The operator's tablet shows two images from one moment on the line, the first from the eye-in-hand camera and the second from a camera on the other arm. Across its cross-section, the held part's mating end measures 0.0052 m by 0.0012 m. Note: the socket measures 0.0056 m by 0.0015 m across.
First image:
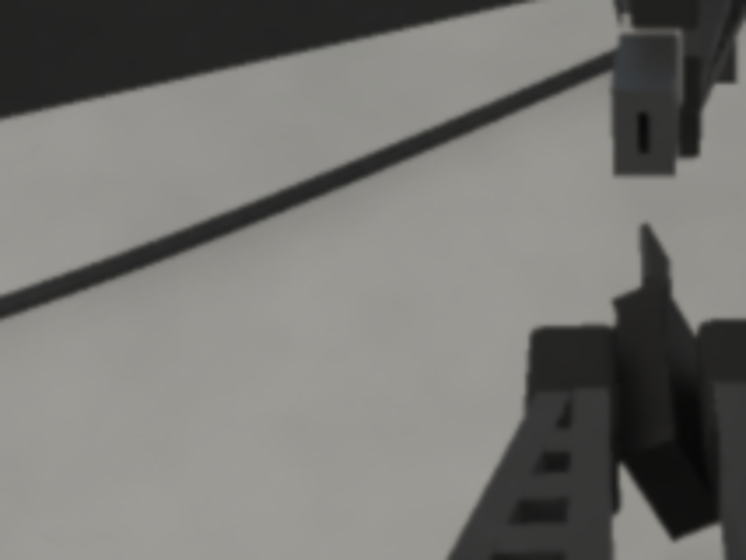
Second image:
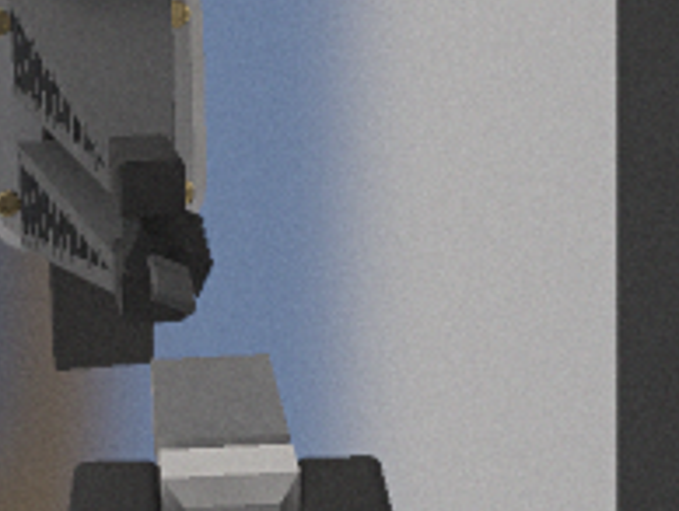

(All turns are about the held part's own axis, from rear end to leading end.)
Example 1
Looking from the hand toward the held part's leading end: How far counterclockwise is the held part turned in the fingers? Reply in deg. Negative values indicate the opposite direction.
25
